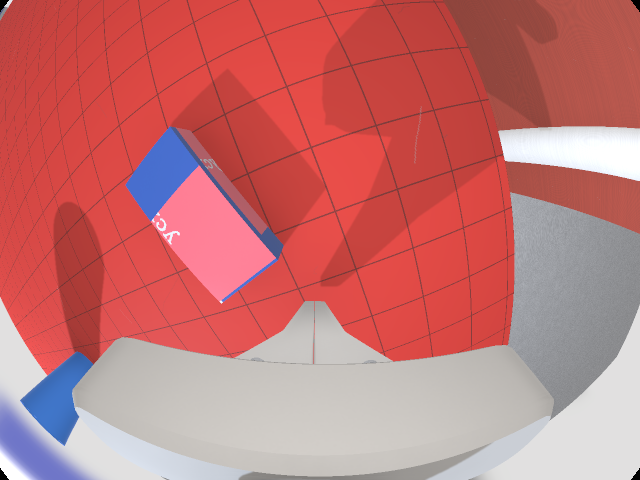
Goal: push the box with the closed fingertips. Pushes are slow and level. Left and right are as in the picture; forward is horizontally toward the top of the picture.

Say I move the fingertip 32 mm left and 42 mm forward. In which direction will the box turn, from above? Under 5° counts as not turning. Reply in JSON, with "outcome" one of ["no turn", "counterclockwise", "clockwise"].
{"outcome": "counterclockwise"}
